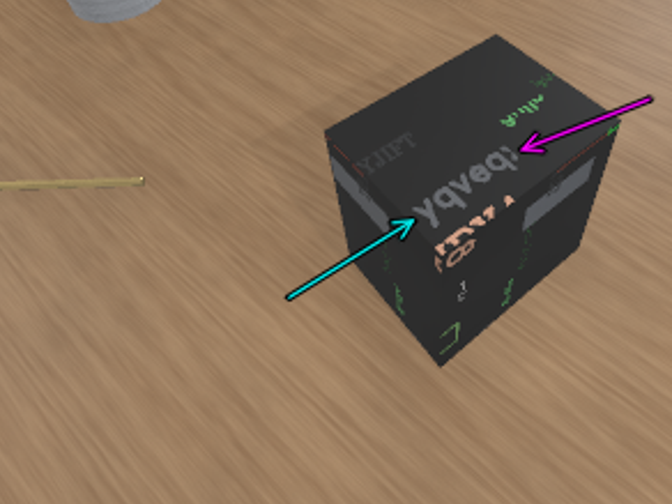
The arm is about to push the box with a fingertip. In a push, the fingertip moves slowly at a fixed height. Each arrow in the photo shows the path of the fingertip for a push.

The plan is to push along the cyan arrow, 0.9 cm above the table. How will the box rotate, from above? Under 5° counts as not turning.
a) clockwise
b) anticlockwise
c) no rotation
a
